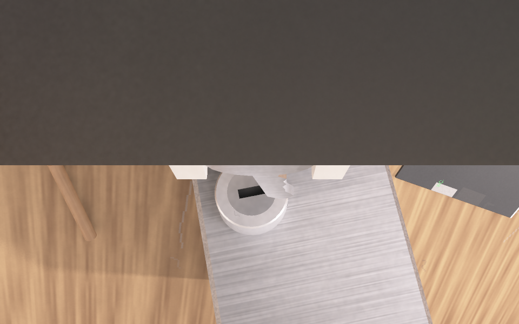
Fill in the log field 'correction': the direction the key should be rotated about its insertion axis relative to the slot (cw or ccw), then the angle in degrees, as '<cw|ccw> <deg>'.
ccw 11

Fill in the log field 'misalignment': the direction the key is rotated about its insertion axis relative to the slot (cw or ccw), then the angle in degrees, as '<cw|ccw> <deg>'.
cw 11

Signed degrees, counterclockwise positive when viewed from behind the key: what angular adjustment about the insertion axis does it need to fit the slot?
+11

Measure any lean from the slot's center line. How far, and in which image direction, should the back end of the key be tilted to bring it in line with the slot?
8° to the right

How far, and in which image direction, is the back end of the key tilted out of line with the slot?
8° to the left

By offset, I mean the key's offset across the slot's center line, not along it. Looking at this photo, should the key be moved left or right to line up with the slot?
It should be moved left.

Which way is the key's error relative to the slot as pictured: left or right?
Right

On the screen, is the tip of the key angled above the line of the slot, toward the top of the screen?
Yes

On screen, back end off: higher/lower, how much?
Lower, 2°

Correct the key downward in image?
No

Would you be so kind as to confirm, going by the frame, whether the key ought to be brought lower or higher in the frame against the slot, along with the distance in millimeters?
Higher, 3.4 mm
